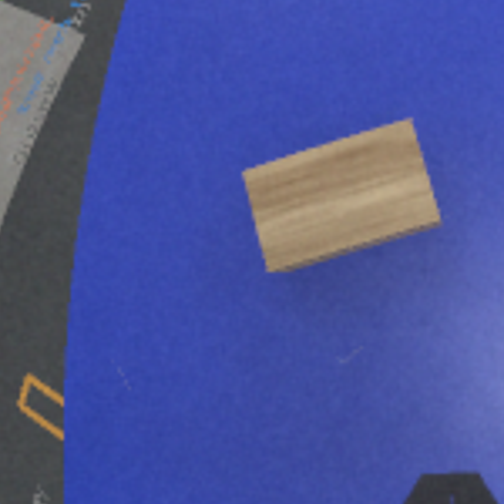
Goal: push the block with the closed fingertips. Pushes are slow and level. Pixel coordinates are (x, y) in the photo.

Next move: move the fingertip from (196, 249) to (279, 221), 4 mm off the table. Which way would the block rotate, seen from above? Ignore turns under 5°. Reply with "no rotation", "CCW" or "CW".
no rotation
